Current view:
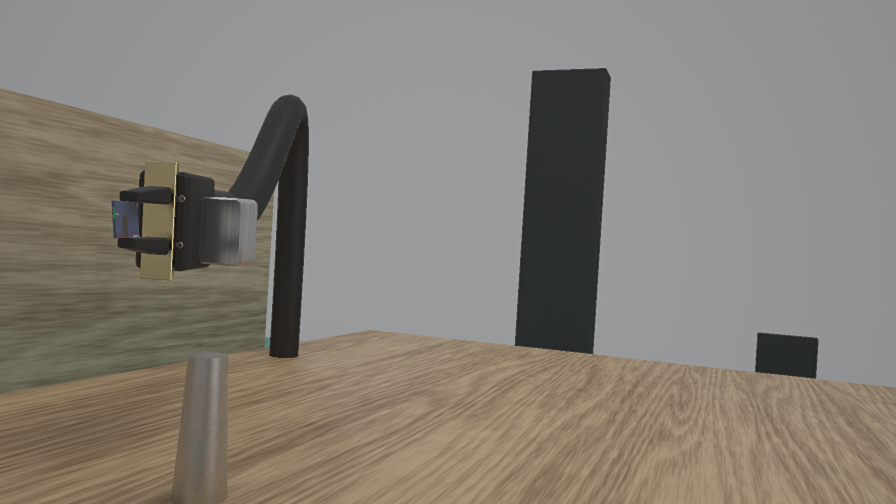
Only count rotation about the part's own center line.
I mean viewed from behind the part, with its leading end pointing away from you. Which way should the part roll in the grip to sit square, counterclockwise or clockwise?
counterclockwise
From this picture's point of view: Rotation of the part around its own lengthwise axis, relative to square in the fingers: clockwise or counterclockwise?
counterclockwise
